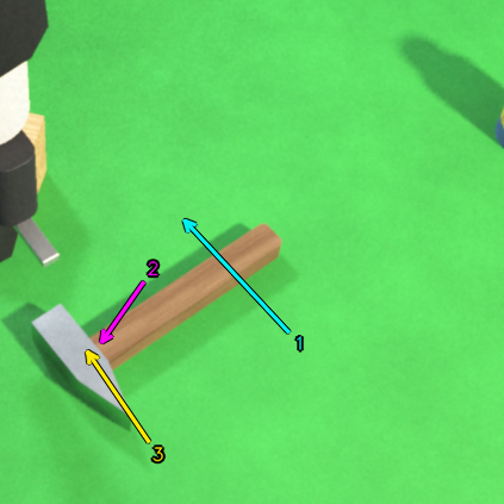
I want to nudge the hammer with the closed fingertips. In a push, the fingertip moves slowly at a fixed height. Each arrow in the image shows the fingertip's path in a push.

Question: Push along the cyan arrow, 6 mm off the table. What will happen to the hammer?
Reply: It slides, and turns counterclockwise by about 30° (seen from above).
